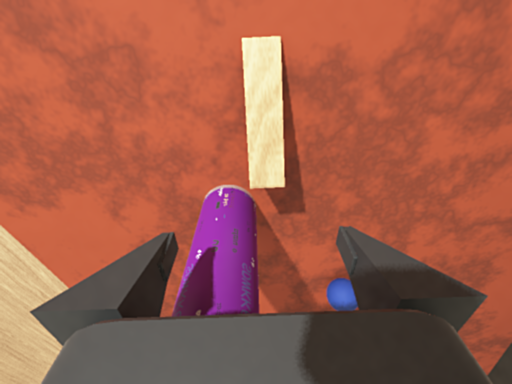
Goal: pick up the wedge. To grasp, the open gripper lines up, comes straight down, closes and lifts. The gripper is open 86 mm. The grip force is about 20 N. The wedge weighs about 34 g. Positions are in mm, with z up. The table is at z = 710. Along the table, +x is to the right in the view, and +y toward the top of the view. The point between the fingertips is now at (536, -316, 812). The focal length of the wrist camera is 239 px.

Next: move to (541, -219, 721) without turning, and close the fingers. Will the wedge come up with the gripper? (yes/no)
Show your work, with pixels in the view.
Open fingertips: (194, 25) and (330, 21)
Their height above the table: 11 mm
Way in: clear.
Between the pads: nothing. They close 21 mm to the side of it.
Answer: no
